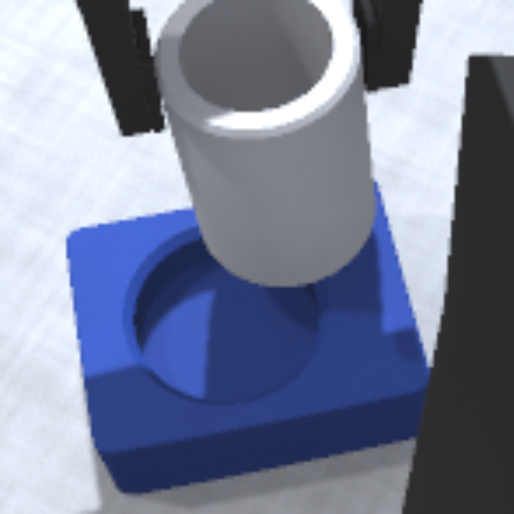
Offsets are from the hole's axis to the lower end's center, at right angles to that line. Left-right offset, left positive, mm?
-17 mm

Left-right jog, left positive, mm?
17 mm

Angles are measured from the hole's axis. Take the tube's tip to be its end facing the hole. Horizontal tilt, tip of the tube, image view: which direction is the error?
Right

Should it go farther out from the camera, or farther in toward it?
Farther in toward the camera, 17 mm.

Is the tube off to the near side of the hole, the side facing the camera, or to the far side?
far

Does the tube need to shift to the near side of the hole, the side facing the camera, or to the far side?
near
